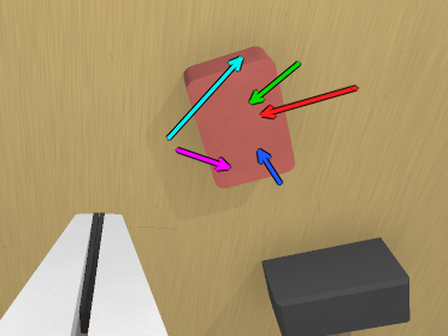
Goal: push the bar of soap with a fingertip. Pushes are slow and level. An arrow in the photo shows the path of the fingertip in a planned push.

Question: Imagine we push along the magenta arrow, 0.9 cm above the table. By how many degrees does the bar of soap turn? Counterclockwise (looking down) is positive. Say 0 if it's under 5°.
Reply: 24
